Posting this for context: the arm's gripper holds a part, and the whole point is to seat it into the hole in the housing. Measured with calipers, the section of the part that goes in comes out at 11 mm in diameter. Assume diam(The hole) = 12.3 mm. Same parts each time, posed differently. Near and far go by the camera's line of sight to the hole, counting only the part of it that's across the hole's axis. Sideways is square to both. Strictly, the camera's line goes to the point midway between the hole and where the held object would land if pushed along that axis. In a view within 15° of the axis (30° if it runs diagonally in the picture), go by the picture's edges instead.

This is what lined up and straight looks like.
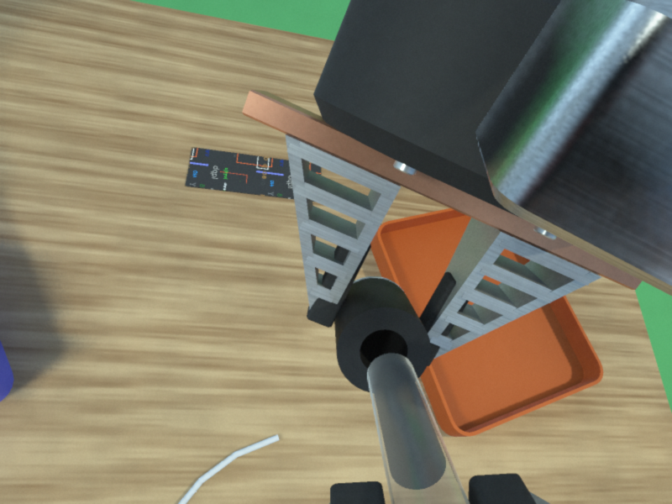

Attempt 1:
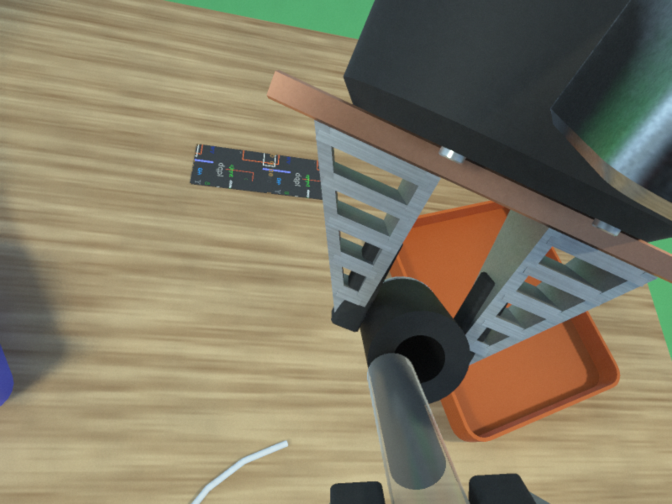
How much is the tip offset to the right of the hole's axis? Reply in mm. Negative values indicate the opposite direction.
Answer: -7.3

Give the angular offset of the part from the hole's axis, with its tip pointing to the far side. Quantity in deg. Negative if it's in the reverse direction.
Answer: 0

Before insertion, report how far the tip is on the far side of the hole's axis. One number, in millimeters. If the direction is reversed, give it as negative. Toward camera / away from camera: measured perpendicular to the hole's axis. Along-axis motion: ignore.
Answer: 0.1

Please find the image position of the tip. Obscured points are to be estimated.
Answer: (390, 372)

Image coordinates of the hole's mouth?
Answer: (419, 359)

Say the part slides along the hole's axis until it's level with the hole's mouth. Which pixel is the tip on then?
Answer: (389, 370)

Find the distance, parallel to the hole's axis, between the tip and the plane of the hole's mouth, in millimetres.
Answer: 1.1 mm

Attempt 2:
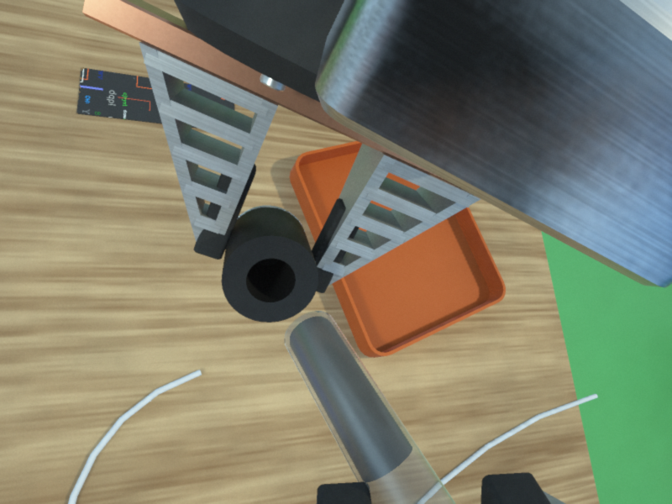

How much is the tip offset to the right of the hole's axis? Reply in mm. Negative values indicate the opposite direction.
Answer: 6.2

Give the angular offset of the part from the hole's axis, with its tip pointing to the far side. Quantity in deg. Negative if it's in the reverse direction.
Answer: -21

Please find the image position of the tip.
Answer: (307, 328)

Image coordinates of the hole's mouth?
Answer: (271, 280)

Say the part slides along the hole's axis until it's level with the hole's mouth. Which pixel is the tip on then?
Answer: (295, 277)

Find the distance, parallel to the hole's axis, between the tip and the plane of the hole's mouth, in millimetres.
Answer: 23.9 mm
